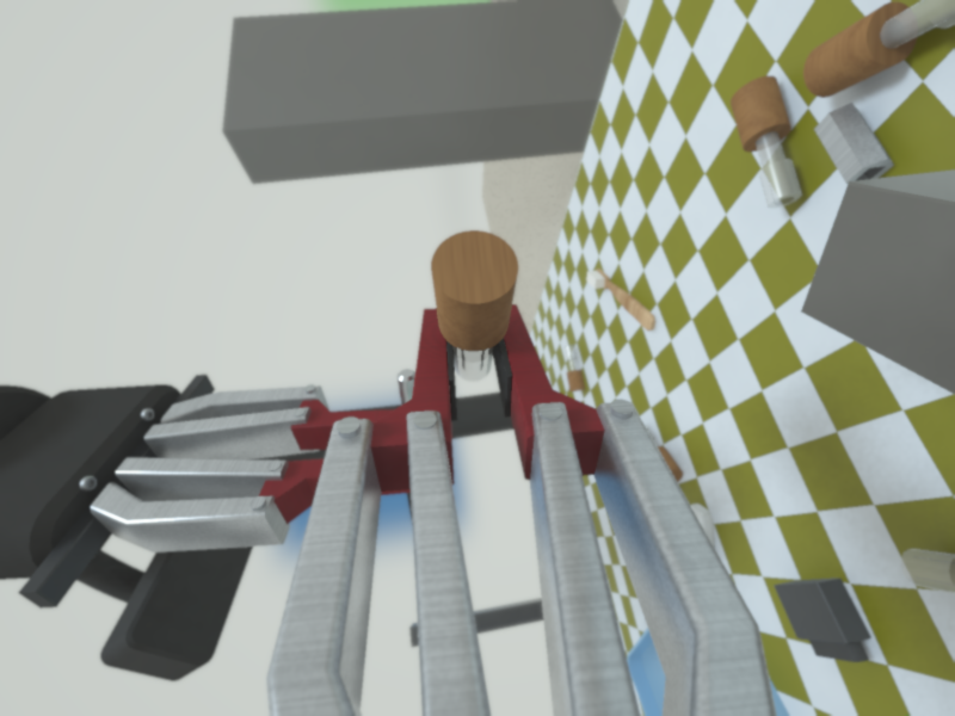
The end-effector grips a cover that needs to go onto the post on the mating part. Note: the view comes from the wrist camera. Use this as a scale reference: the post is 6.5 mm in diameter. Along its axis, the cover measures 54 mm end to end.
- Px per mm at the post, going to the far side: 1.8
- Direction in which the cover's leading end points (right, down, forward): [-0.02, 0.38, 0.92]
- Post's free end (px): [406, 372]
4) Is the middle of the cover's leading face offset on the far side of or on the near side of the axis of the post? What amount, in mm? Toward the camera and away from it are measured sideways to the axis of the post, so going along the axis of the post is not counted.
Near side, 2.9 mm
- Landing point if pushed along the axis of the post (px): [472, 372]
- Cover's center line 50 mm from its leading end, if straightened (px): [469, 208]
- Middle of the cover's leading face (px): [472, 364]
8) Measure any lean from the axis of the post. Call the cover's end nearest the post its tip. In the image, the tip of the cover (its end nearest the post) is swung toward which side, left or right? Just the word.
right
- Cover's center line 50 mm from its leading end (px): [474, 277]
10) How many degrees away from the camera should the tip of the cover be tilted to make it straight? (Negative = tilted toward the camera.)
-31°
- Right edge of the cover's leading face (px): [491, 362]
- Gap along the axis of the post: 3.6 mm
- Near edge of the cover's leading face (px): [475, 381]
